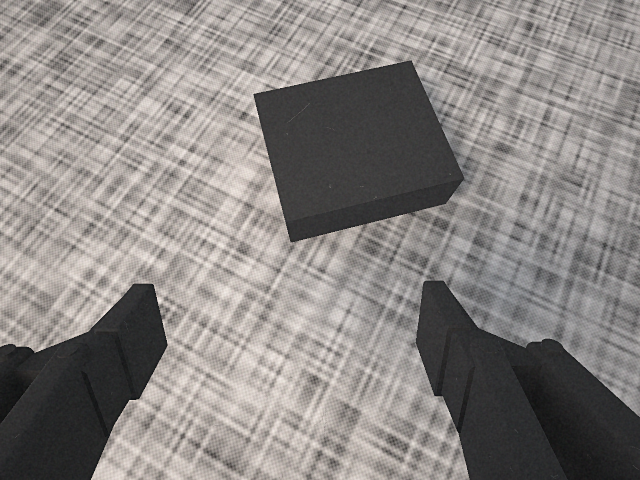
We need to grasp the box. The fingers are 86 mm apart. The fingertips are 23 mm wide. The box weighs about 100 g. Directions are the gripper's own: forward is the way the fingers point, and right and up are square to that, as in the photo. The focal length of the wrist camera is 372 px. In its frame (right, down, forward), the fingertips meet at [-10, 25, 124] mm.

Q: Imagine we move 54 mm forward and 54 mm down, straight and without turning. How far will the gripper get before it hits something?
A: All the way

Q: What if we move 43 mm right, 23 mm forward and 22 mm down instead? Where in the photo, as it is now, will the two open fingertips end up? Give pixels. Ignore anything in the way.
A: [297, 324] and [503, 322]

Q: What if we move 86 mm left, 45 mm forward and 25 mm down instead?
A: [26, 303] and [208, 301]

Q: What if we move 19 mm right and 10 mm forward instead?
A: [225, 298] and [465, 295]

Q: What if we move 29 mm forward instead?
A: [188, 272] and [401, 270]

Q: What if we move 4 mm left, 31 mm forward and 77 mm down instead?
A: [206, 405] and [379, 403]

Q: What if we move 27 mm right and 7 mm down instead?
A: [244, 330] and [495, 328]

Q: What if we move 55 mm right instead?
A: [327, 314] and [584, 311]

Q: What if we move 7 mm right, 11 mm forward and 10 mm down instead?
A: [196, 319] and [426, 317]
